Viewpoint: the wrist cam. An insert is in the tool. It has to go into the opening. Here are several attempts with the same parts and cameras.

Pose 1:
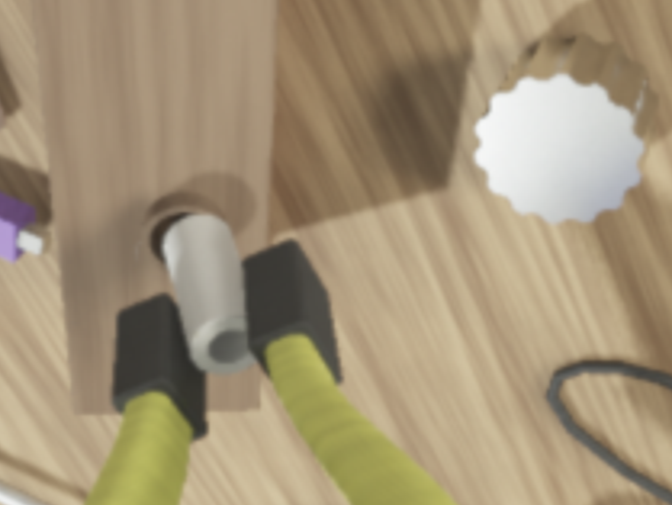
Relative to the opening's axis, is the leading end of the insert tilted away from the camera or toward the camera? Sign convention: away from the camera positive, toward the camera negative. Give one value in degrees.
2

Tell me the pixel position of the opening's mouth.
(184, 241)

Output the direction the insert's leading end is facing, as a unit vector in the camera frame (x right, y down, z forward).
[-0.24, -0.58, 0.78]

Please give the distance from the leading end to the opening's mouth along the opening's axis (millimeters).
9.9

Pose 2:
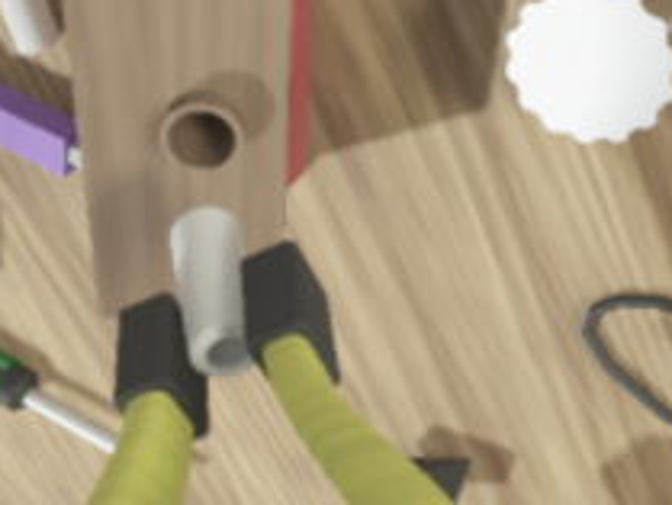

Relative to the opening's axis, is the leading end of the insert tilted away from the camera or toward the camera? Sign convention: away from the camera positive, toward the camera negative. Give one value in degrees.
-1

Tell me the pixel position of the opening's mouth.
(201, 140)

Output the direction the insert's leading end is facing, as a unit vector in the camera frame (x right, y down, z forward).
[-0.18, -0.67, 0.72]

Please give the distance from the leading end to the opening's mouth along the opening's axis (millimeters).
21.4
